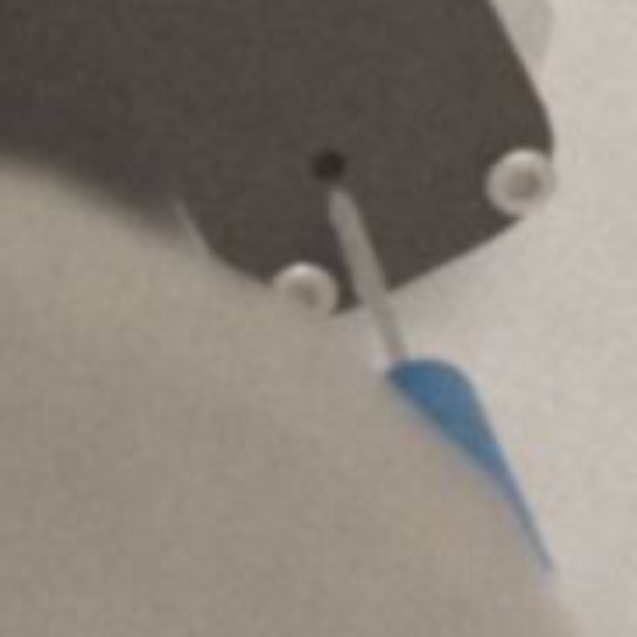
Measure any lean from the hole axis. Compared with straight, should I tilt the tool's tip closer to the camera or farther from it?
Closer to the camera.

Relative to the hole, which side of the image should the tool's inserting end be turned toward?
Right
